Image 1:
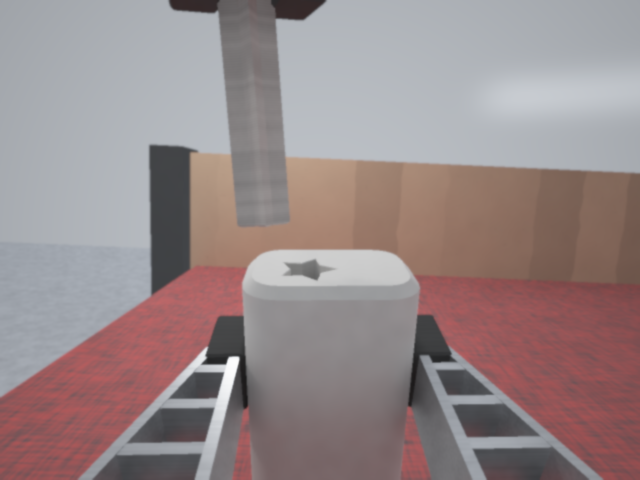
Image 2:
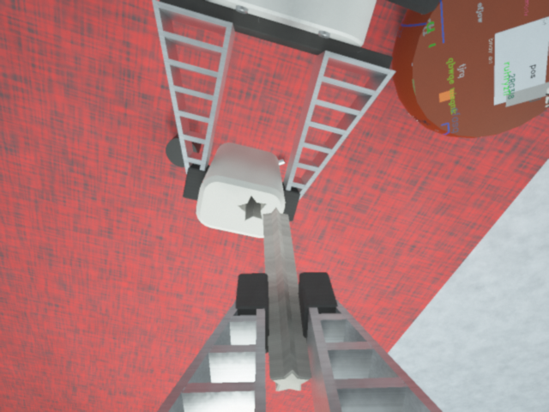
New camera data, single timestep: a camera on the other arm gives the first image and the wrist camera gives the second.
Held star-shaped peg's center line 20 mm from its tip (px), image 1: x=255, y=120
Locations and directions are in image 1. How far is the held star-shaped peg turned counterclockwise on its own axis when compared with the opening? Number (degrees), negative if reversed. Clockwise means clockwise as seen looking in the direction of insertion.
-7
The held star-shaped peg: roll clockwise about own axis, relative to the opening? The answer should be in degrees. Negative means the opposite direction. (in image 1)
7
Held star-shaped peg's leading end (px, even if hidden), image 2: x=275, y=217
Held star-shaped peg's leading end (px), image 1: x=263, y=225
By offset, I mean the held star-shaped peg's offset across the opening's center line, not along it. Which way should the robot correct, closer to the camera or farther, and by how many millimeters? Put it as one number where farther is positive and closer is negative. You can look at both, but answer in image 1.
+3.2 mm
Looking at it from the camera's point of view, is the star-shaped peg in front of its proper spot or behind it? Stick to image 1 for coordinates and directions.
front
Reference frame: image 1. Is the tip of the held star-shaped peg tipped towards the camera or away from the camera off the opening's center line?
Towards
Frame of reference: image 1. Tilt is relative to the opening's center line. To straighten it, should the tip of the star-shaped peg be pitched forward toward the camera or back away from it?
The tip should be pitched back away from the camera.
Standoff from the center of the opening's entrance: 10.7 mm
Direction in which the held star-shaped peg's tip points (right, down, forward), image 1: [0.06, 0.99, 0.13]
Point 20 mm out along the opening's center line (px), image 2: x=251, y=231
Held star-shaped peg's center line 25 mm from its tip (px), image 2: x=279, y=261
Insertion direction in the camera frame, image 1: [-0.01, 0.95, 0.31]
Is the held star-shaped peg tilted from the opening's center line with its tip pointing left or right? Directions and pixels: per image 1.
Right
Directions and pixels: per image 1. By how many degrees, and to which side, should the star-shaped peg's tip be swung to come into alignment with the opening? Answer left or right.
3 degrees, left
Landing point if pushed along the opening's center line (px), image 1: x=265, y=275
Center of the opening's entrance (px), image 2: x=252, y=209
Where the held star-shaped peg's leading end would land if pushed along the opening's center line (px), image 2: x=274, y=205
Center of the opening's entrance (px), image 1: x=307, y=268
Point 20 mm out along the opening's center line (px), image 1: x=307, y=175
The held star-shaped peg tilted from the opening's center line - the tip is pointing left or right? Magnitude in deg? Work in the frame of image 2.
1° left
